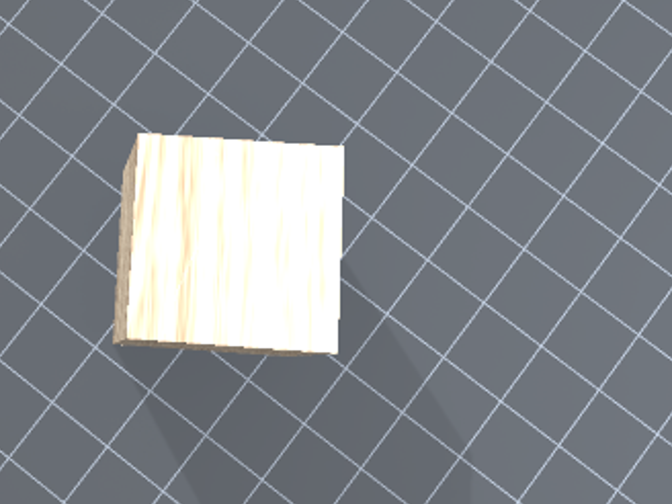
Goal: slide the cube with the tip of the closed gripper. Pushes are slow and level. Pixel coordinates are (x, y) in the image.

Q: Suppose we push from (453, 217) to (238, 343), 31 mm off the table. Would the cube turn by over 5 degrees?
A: Yes.
